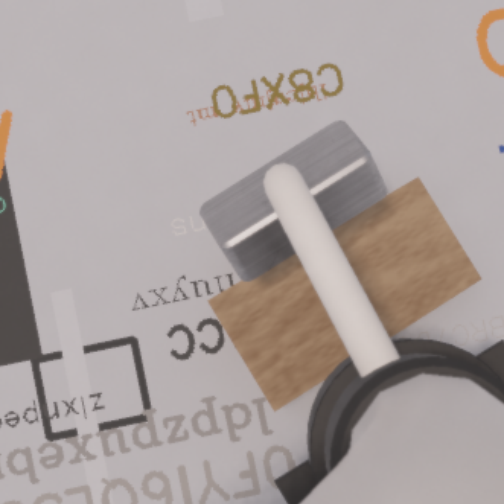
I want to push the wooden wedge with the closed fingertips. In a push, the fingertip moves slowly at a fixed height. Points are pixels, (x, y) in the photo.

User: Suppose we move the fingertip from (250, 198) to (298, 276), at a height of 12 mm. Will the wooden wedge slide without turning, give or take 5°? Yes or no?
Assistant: Yes

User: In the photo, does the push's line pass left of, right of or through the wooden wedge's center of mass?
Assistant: Through it

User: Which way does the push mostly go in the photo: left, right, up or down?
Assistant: down
